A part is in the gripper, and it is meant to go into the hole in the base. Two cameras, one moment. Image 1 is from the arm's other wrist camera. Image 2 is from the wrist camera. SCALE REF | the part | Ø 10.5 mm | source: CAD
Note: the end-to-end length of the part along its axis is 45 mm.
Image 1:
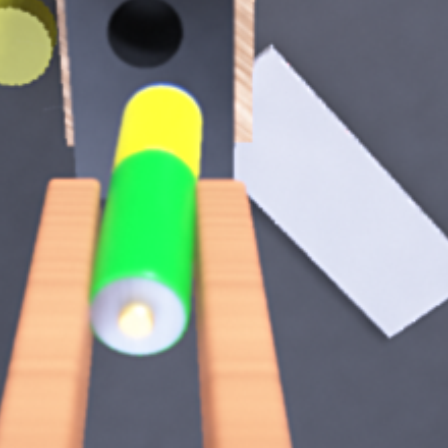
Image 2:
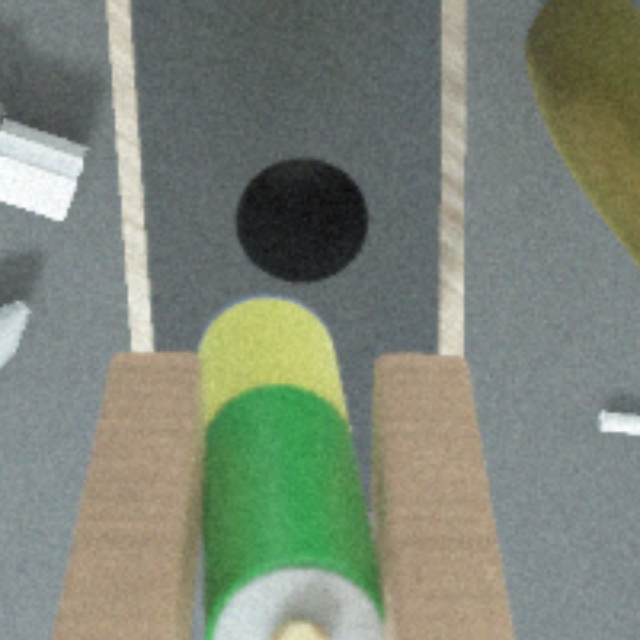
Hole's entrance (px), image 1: (145, 32)
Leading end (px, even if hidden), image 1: (162, 117)
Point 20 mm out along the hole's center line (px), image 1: (141, 77)
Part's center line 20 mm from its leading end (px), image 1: (153, 192)
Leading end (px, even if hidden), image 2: (265, 355)
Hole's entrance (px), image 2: (302, 221)
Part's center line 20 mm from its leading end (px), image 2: (278, 463)
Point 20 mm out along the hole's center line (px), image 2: (305, 306)
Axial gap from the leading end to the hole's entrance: 31.9 mm
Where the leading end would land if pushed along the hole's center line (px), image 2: (267, 210)
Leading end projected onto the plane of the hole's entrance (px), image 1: (164, 39)

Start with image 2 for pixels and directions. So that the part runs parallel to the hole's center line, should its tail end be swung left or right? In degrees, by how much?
2.8° left

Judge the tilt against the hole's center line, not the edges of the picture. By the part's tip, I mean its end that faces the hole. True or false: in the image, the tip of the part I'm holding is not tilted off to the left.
False

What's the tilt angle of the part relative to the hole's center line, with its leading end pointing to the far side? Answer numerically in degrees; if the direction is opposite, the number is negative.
3.3

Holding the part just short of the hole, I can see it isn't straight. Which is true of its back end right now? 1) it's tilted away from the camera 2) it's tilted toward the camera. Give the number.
2

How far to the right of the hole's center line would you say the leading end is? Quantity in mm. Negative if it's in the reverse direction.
-3.2

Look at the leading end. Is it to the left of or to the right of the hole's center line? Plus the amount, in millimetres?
3.2 mm left

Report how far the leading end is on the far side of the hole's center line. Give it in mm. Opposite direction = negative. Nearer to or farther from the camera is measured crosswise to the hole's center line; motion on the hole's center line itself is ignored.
-1.1

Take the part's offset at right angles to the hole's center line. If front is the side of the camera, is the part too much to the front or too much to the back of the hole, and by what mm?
Too much to the front, 1.1 mm.

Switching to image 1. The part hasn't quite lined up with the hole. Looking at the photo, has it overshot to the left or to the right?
It has overshot to the right.

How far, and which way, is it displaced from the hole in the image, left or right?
3.3 mm right
